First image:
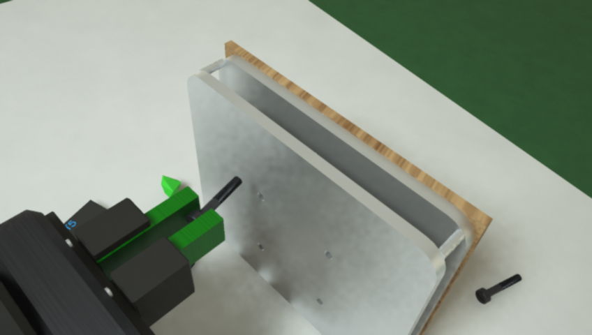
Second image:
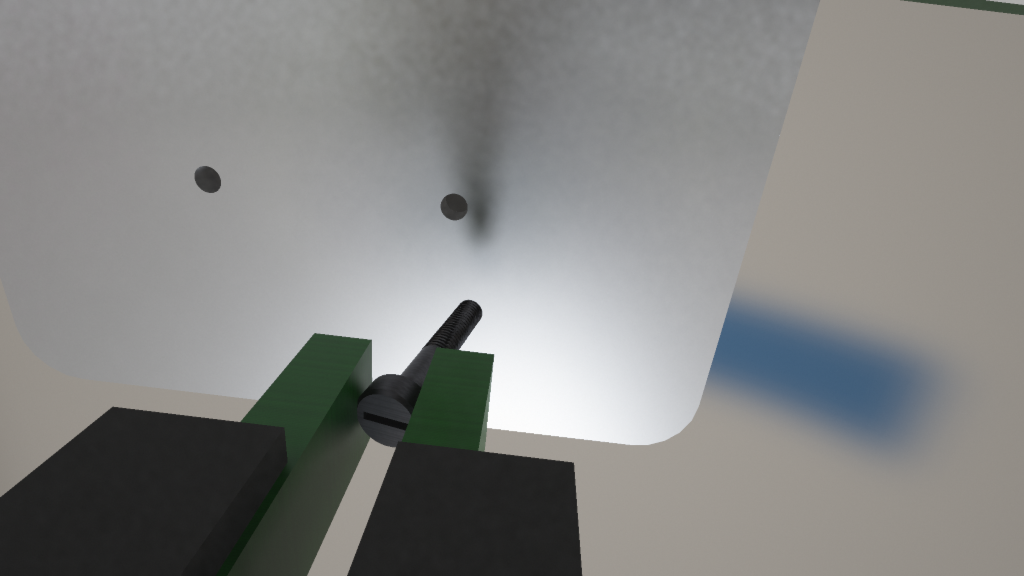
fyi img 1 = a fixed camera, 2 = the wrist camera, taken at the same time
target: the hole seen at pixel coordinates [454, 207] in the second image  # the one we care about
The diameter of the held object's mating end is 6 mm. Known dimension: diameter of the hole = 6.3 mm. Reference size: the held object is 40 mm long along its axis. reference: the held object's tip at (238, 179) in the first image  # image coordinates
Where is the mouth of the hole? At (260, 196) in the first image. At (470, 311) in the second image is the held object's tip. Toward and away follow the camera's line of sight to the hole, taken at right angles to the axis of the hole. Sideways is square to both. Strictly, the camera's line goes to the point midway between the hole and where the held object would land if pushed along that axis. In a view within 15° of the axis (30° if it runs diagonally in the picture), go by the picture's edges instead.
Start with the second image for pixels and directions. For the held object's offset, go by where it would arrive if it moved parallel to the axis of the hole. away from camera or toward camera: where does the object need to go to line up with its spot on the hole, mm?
toward camera, 17 mm
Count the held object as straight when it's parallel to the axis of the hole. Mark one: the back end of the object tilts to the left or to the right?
left
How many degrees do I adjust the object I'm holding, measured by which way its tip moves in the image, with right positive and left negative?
-11.0°
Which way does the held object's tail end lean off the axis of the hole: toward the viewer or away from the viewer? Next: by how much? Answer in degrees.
6.0° away
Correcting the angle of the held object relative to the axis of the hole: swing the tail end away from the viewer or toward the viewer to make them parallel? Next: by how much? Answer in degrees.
6.0° toward
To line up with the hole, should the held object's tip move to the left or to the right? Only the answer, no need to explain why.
left
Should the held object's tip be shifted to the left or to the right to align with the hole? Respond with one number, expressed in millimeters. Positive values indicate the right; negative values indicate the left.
-12
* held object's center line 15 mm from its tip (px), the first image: (222, 195)
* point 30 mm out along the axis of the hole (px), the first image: (223, 223)
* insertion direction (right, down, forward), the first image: [0.71, -0.50, 0.50]
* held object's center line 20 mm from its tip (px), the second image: (435, 357)
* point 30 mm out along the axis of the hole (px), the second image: (427, 250)
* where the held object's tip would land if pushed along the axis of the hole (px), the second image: (476, 290)
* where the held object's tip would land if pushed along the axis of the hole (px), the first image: (253, 169)
